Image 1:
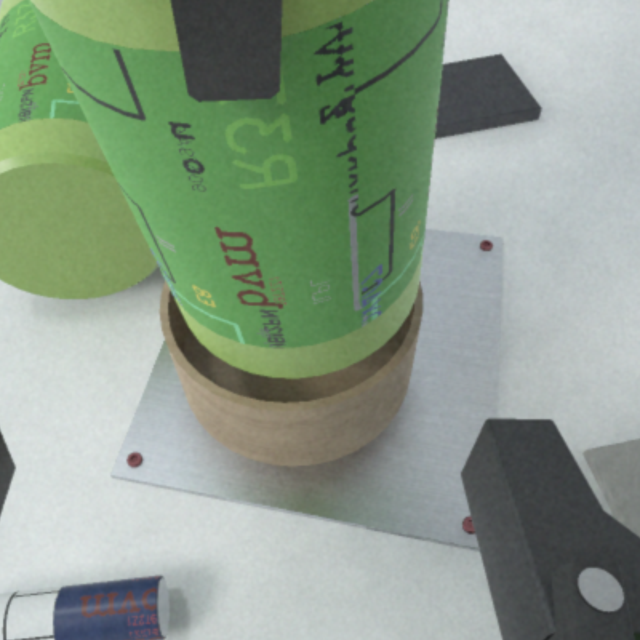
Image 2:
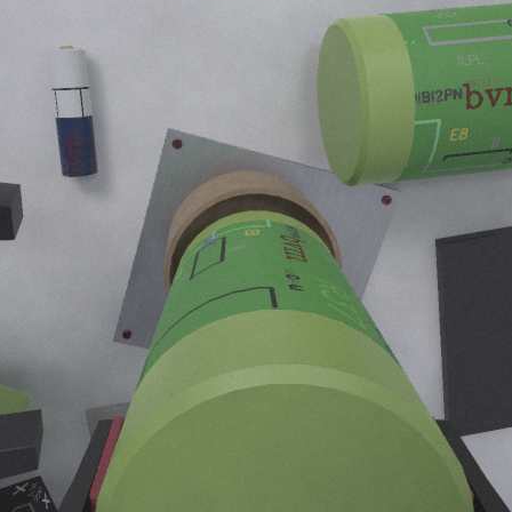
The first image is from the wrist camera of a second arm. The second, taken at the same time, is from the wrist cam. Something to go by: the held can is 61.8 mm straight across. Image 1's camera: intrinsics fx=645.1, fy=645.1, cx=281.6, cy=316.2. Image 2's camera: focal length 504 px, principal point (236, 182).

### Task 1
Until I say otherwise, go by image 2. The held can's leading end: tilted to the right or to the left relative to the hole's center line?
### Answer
Right
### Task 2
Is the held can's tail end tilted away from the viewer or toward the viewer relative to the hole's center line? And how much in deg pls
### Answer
5 degrees toward
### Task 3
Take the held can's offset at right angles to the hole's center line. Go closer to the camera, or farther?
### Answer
Closer.
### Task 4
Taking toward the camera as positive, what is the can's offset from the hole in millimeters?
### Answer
-2.3 mm
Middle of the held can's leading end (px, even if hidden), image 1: (297, 272)
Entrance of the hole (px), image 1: (289, 294)
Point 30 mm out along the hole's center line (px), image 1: (283, 213)
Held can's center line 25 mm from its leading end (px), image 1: (285, 209)
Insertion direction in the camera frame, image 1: [0.06, 0.59, 0.80]
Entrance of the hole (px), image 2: (254, 274)
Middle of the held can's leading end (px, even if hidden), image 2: (257, 289)
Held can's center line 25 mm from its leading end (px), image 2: (260, 317)
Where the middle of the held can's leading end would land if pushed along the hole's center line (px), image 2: (254, 280)
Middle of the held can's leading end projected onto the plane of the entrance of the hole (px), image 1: (298, 293)
